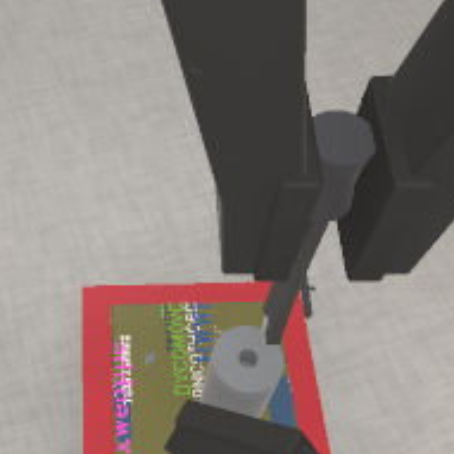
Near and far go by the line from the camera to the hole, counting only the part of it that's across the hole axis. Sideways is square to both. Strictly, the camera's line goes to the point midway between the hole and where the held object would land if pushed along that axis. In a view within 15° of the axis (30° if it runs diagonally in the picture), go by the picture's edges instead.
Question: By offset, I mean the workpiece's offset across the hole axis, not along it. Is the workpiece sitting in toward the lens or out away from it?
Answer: out
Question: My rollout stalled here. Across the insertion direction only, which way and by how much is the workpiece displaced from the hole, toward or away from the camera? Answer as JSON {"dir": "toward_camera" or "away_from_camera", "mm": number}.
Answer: {"dir": "away_from_camera", "mm": 5.0}
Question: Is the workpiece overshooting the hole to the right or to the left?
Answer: right
